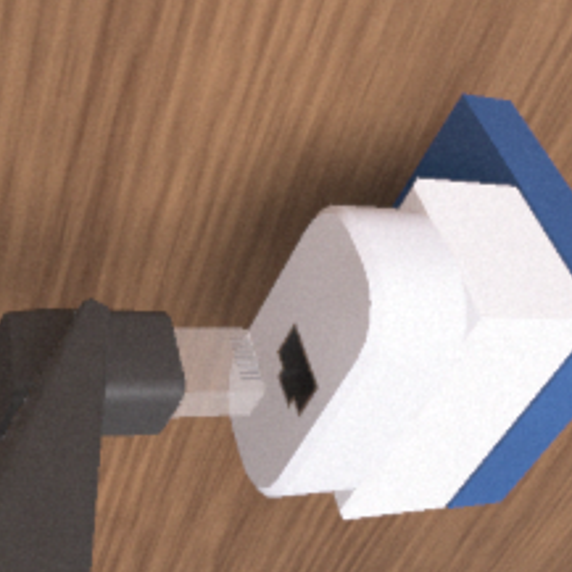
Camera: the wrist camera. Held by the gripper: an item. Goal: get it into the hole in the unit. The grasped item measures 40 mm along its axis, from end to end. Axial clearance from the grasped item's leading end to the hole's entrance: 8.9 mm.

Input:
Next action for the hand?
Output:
It's lined up and straight, so push it straight in.
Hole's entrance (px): [297, 369]
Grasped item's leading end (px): [249, 371]
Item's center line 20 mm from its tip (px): [133, 372]
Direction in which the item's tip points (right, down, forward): [0.83, 0.17, 0.53]
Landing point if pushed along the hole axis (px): [297, 369]
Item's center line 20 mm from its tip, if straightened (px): [132, 374]
